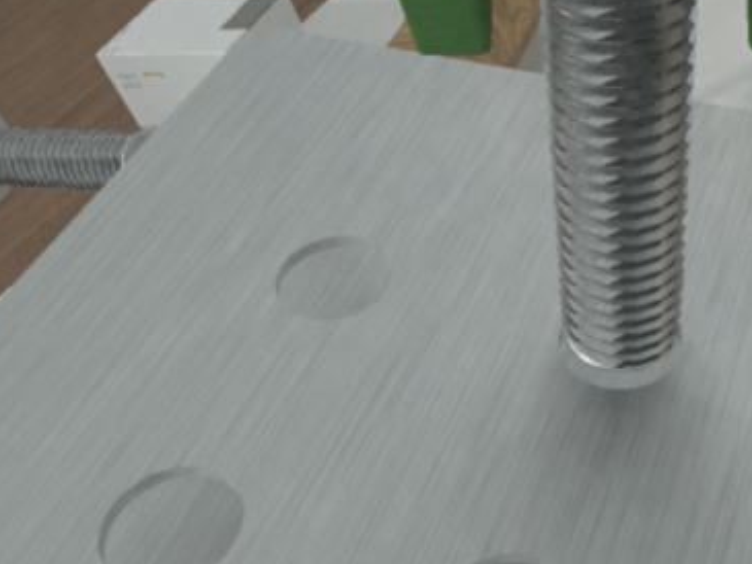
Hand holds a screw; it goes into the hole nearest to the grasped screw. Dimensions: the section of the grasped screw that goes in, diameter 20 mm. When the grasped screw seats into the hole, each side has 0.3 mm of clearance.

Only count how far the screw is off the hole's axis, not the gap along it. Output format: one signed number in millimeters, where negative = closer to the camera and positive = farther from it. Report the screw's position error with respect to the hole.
1.4
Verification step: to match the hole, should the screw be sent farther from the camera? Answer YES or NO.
NO
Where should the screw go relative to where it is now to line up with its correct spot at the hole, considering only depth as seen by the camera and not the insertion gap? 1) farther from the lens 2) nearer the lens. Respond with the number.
2
